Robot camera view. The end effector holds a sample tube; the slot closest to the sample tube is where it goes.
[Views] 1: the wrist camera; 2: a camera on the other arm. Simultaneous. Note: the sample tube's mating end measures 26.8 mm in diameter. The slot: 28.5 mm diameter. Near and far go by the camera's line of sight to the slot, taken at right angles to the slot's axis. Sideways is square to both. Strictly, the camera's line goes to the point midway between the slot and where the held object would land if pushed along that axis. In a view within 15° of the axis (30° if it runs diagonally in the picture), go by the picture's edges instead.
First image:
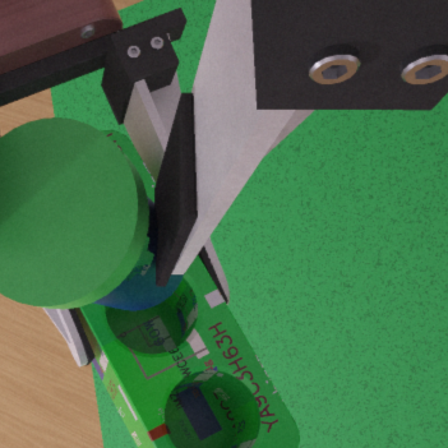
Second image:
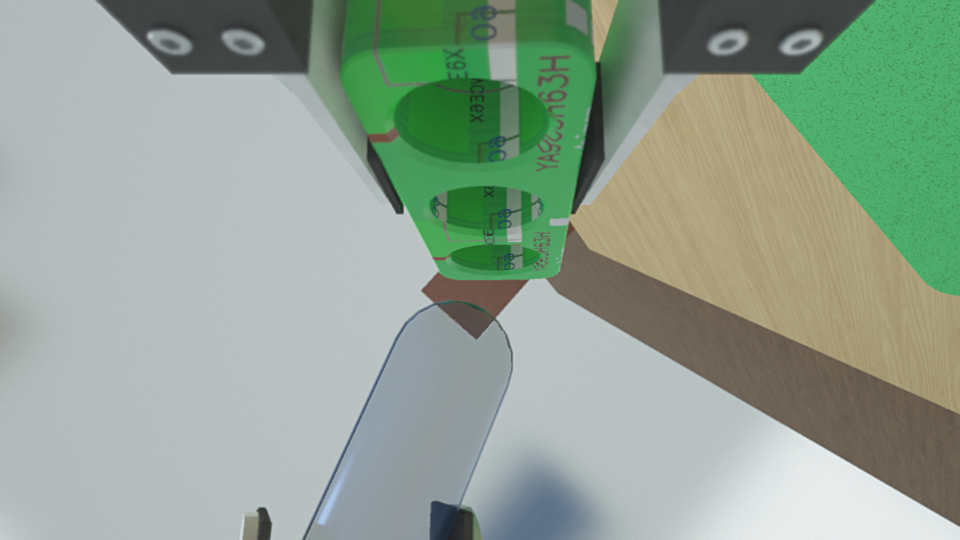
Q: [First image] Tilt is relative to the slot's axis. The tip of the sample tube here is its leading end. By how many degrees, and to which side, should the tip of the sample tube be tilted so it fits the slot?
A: 14° to the left
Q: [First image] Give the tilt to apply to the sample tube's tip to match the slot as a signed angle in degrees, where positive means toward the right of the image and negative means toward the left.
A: -14°
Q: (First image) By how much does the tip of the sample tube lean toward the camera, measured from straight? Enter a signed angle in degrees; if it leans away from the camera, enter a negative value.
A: -18°
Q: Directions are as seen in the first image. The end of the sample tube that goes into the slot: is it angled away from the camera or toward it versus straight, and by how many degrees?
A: Away from the camera, 18°
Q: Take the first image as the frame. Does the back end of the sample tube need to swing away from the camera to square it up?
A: Yes
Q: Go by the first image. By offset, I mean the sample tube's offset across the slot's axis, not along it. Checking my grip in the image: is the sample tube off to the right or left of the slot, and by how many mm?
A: Left, 6 mm
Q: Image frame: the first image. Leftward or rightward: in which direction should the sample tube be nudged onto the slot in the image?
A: Rightward
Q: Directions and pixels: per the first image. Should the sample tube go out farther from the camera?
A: No
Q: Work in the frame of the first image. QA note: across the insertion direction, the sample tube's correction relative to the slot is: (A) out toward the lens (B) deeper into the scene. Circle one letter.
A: A
